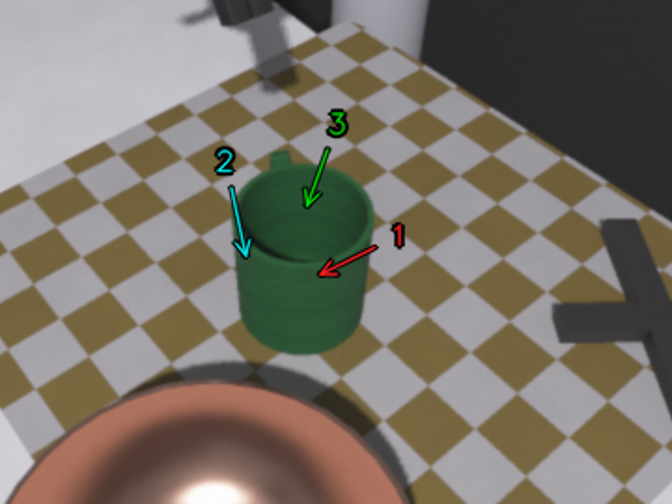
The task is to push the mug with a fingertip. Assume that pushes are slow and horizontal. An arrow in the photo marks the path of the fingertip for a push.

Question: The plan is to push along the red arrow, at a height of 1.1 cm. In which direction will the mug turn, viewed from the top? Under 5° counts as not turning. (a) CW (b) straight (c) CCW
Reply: b
